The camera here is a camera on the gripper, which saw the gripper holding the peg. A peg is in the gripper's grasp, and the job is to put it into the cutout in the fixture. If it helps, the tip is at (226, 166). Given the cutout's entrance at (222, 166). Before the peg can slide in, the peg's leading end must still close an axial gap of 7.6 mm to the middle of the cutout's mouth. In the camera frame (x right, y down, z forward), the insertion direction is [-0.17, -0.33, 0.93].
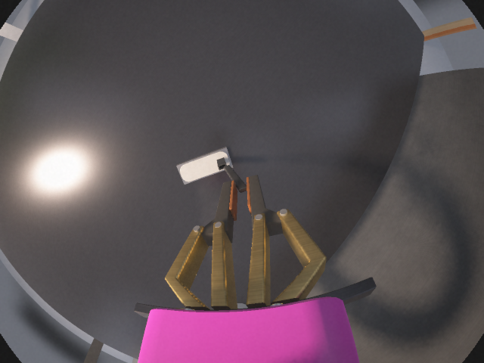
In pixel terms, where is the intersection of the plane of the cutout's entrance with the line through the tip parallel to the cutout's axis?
(226, 165)

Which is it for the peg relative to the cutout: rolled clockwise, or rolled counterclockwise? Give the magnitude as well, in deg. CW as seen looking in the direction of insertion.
Unclear from this view: somewhere between 29° clockwise and 9° counterclockwise. A closer look or another angle would help.

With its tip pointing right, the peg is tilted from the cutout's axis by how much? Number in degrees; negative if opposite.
-5

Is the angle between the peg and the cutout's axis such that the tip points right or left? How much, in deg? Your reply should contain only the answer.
5° left
